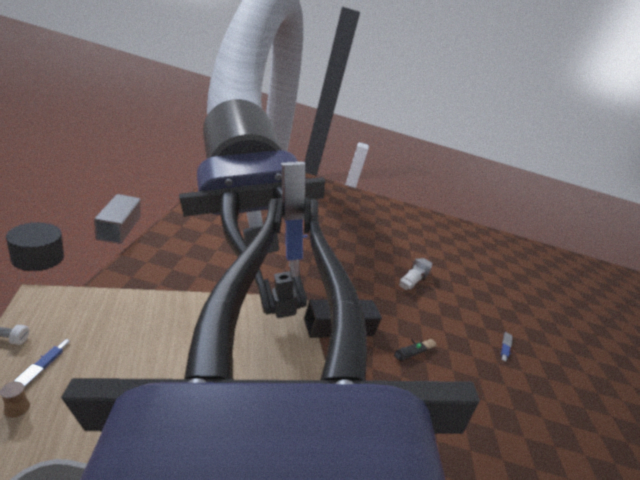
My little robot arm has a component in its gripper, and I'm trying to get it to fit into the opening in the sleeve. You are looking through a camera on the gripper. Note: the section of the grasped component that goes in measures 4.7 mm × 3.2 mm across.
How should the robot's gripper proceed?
Swing the component's tail end 11.9° toward the viewer, pivoting on its tip. Move the component 5.4 mm to the left and 0.5 mm toward the viewer. Then slide it straight in.
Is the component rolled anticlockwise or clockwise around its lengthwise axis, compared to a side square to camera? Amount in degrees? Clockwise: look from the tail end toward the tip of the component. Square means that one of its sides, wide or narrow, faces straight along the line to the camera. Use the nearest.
Unclear from this view: probably between 8.0° anticlockwise and 44.0° anticlockwise. I'd look again from closer, or from another side.
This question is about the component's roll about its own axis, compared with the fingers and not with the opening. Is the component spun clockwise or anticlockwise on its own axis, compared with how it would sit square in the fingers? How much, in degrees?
Can't tell exactly from this view: somewhere between 14.0° clockwise and 23.0° anticlockwise. I'd look again from closer, or from another side.
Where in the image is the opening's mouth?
x=283, y=277
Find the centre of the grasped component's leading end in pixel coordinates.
x=294, y=275
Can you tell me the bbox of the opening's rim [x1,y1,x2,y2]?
[278, 274, 288, 279]
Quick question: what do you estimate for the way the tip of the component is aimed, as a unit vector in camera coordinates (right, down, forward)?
[-0.02, 0.90, 0.43]
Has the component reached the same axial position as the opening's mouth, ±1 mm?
yes
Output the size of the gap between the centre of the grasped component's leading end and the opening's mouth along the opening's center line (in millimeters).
0.5 mm
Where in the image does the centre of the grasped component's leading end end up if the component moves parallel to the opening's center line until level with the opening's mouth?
x=294, y=276
